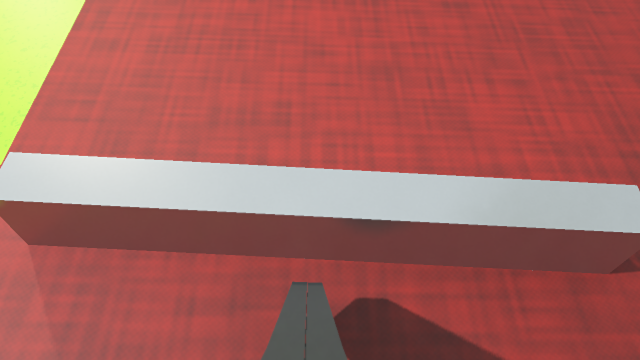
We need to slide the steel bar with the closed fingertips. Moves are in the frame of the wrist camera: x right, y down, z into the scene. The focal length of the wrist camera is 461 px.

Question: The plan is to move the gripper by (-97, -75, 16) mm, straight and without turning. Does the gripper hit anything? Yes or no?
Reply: Yes
